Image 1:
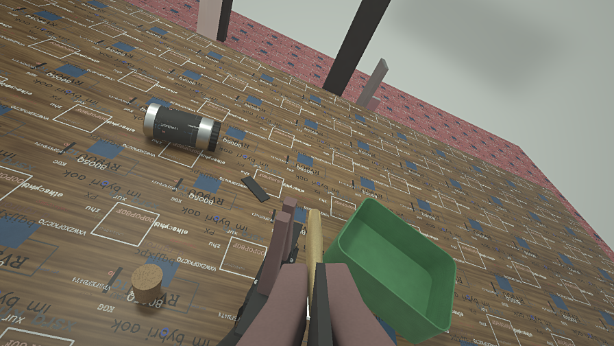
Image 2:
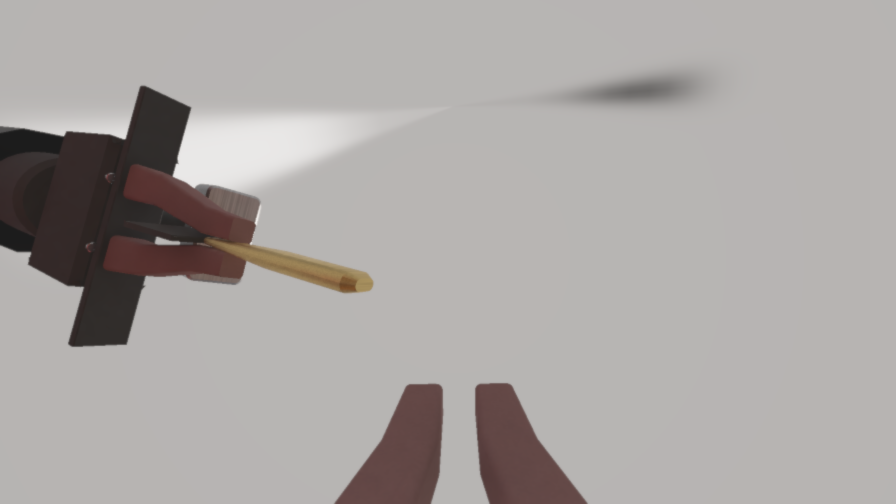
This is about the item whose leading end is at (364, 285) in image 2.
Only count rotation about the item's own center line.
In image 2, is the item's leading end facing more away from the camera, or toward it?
Toward

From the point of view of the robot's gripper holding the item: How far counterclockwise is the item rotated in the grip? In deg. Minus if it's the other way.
-7
